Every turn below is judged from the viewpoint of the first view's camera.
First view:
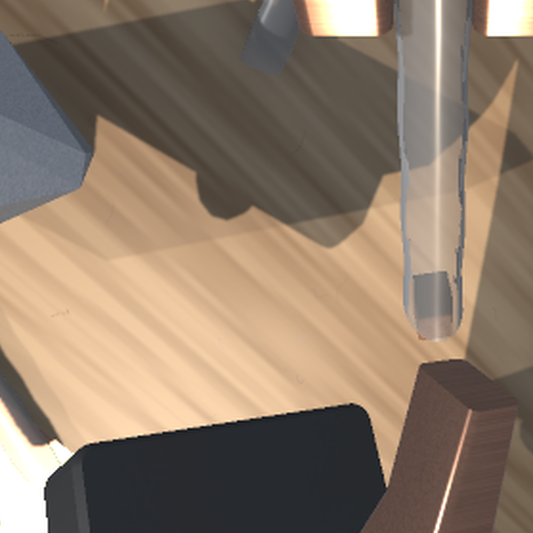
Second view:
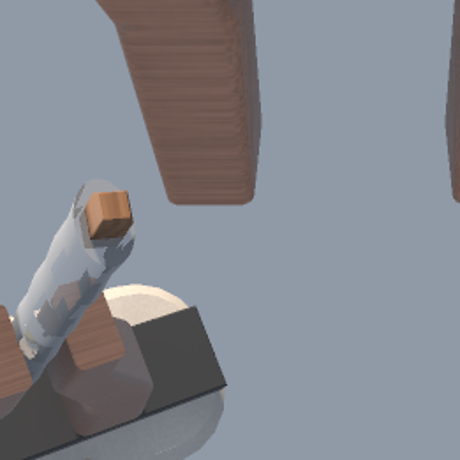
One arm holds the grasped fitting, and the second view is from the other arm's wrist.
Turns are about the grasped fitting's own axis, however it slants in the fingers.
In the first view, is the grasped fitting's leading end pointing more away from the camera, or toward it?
away

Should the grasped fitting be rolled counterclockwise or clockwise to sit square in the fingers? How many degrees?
clockwise, 10°
